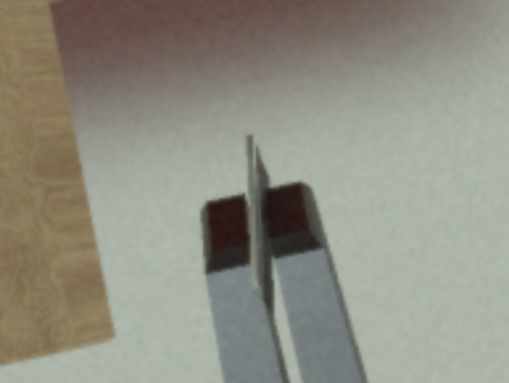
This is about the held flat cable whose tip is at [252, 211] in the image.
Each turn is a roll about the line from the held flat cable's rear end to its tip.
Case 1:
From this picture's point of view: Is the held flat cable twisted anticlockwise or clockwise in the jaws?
clockwise
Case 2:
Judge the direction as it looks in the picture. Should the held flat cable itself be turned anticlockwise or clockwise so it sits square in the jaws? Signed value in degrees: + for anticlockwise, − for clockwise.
+9
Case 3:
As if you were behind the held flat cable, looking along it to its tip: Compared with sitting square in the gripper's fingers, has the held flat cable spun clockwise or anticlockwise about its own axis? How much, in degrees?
9 degrees anticlockwise
